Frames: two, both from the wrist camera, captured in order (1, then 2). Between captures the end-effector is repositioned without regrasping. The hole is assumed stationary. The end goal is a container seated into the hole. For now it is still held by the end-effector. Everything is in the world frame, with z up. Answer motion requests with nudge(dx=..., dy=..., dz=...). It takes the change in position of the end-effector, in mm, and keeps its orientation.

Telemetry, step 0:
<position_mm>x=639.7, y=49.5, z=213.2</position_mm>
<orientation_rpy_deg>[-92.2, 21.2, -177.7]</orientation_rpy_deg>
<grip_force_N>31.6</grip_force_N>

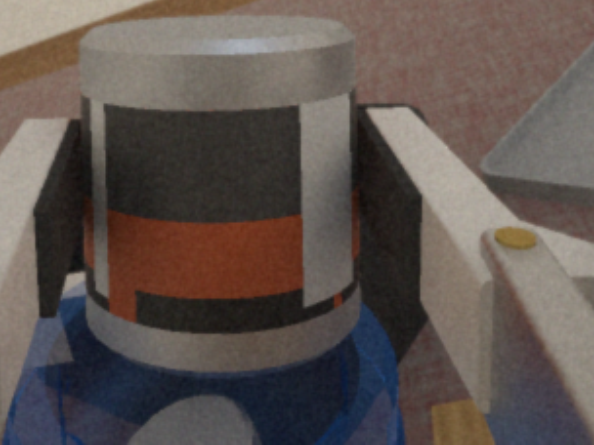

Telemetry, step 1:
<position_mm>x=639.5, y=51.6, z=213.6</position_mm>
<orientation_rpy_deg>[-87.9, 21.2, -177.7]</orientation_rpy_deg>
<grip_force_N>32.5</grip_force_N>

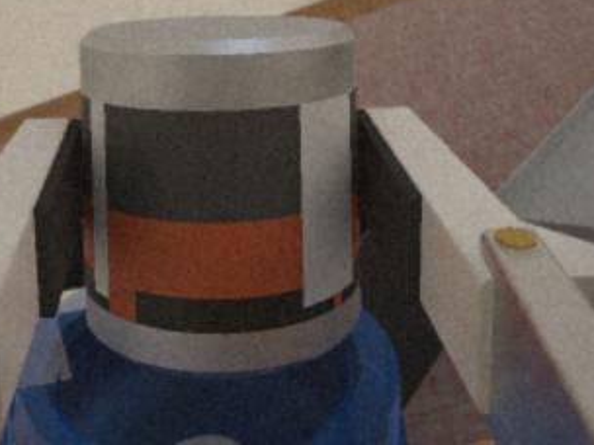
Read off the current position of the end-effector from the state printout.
x=639.5, y=51.6, z=213.6
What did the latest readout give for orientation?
[-87.9, 21.2, -177.7]
